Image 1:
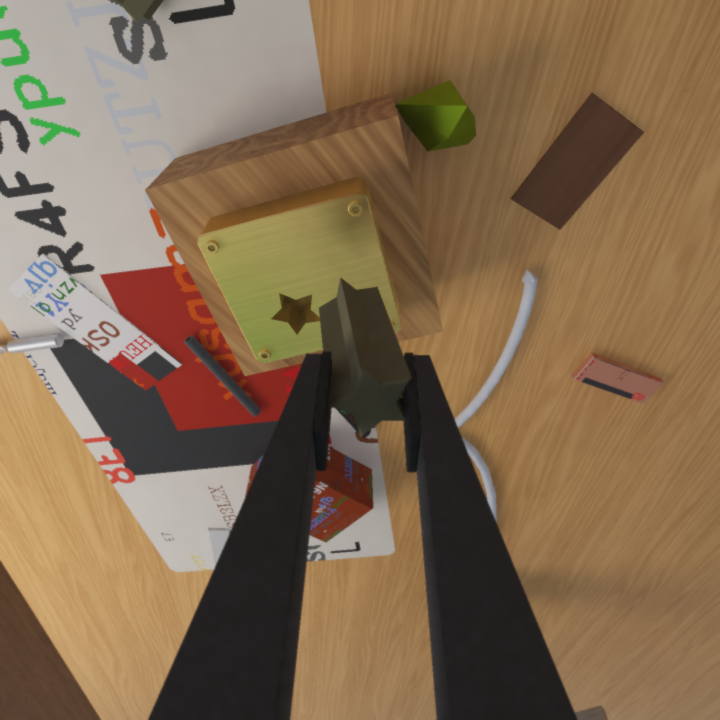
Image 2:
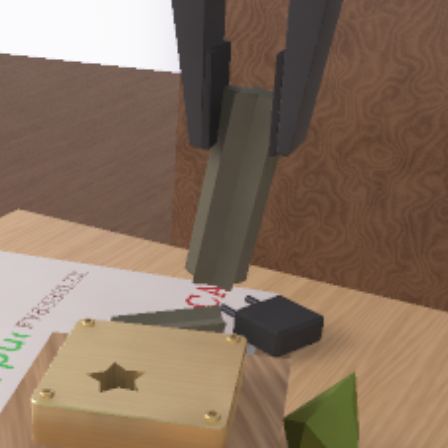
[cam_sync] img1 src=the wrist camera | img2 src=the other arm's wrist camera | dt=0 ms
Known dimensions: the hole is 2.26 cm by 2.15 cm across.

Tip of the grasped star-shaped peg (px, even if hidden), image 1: (351, 304)
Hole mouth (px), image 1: (296, 312)
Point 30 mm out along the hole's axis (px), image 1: (289, 355)
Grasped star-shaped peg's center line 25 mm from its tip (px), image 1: (359, 338)
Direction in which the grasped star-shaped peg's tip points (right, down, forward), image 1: [-0.11, -0.49, 0.86]
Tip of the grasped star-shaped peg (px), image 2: (213, 280)
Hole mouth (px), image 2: (116, 378)
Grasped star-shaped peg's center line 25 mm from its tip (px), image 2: (231, 206)
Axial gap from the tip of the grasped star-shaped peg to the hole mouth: 33.2 mm
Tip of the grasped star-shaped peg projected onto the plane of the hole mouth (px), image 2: (205, 364)
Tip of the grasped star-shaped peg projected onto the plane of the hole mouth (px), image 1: (351, 261)
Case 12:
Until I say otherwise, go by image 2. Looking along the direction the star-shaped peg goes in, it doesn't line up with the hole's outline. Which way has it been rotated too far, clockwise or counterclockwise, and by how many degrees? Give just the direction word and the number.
clockwise 15
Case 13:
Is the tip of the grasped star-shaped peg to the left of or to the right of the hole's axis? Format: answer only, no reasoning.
Right
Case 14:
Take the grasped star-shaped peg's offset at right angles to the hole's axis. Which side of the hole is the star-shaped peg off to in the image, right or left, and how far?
Right, 32.0 mm
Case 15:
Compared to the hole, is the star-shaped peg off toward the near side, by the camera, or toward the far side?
Toward the far side, 12.2 mm.
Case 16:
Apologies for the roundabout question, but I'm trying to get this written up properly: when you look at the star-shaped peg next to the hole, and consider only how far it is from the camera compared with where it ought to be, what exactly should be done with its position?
Move it closer to the camera
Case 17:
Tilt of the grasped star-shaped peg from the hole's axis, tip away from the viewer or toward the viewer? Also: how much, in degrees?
Toward, 5 degrees
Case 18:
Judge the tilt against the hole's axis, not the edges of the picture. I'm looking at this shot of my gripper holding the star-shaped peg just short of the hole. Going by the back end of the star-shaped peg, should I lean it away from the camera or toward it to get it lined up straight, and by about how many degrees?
Toward the camera, 5°
